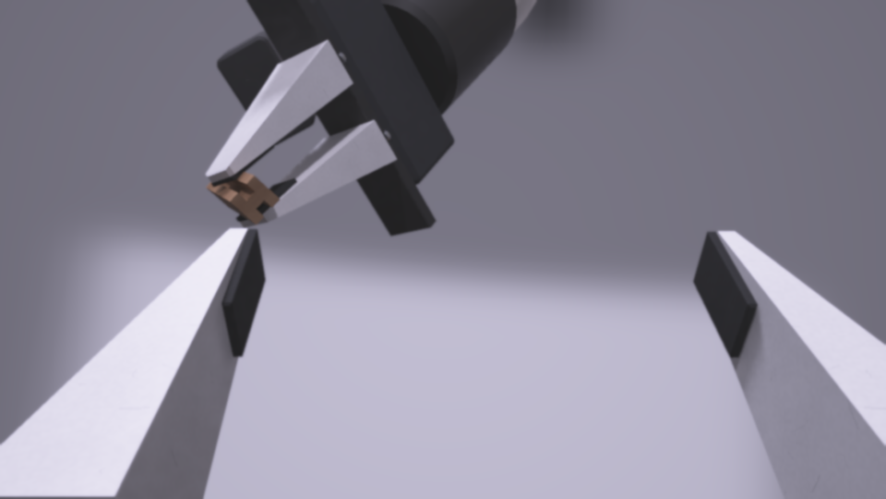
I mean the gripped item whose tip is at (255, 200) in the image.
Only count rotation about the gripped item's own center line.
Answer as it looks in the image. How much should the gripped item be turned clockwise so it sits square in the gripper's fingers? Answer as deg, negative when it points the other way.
13

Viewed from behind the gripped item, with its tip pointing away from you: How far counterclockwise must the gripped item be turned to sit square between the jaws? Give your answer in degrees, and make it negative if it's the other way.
13

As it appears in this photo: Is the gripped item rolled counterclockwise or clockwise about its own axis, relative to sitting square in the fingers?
counterclockwise

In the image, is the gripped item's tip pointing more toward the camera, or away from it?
toward

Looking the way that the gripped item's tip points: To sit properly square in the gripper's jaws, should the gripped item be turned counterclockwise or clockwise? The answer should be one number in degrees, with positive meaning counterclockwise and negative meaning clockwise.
13
